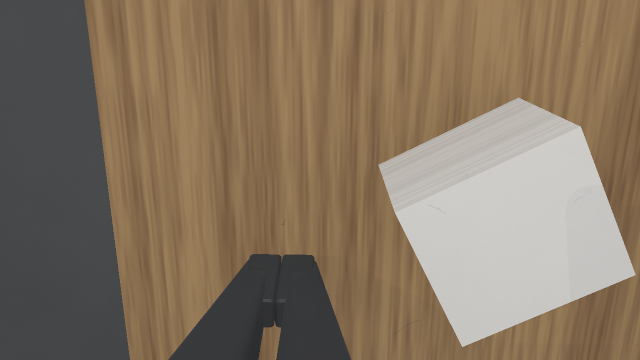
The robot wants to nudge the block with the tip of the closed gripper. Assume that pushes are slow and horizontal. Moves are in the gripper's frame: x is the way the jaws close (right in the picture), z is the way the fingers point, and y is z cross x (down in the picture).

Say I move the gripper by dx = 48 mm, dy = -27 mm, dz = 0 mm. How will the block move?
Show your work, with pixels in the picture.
The push goes from (282, 266) to (476, 167).
In the picture, it goes mostly right.
The center of mass is at (492, 213). Projected to the push's height, it's at (486, 205).
The push's line passes above the center of mass.
Pushing right, above the center of mass, turns it clockwise.
Answer: It slides, and turns clockwise by about 40° (seen from above).

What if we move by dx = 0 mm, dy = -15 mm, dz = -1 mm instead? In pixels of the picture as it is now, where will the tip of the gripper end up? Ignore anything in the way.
(281, 215)
